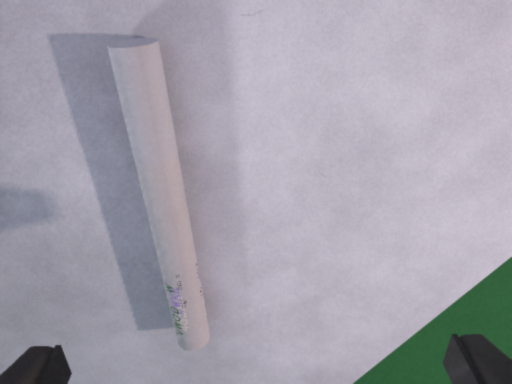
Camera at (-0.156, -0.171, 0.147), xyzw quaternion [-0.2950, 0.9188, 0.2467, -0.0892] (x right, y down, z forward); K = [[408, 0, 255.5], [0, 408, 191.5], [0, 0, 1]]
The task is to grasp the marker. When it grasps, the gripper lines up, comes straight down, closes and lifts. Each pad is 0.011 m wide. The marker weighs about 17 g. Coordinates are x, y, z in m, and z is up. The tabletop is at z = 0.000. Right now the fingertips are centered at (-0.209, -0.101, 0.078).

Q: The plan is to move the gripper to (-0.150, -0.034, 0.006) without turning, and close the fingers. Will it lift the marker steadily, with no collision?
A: No.

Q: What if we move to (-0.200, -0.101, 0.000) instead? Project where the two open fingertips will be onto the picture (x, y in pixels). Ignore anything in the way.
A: (117, 189) and (352, 183)

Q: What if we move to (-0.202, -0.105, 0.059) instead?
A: (74, 282) and (414, 273)

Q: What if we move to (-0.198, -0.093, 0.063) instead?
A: (39, 316) and (379, 307)

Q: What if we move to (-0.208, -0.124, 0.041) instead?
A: (139, 214) and (453, 207)

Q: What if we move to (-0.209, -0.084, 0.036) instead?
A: (92, 284) and (362, 277)
